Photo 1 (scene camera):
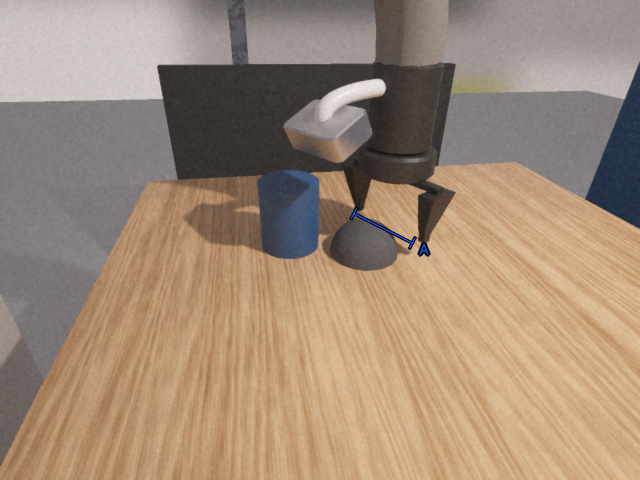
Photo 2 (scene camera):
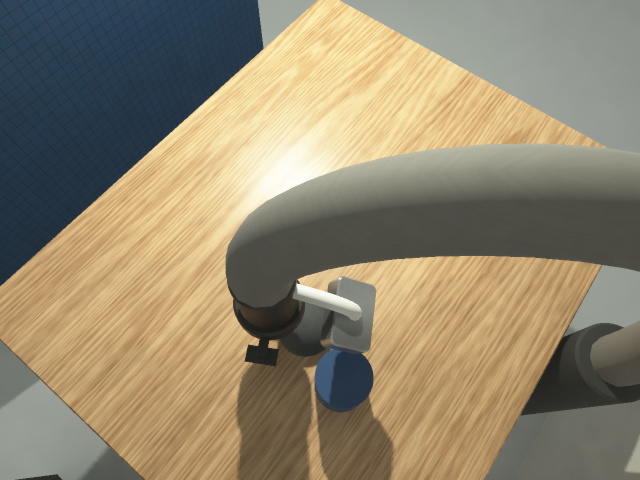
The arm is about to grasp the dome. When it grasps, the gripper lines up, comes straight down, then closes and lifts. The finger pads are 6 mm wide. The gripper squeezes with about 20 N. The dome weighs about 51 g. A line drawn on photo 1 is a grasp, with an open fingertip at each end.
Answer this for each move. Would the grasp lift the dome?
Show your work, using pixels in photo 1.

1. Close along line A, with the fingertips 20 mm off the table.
Open fingertips: [353, 213] and [412, 243]
Way in: clear.
The fingers overlap it by 7 mm from their tips.
They meet a corner or a slope.
That's too steep for friction to hold.
Answer: No.
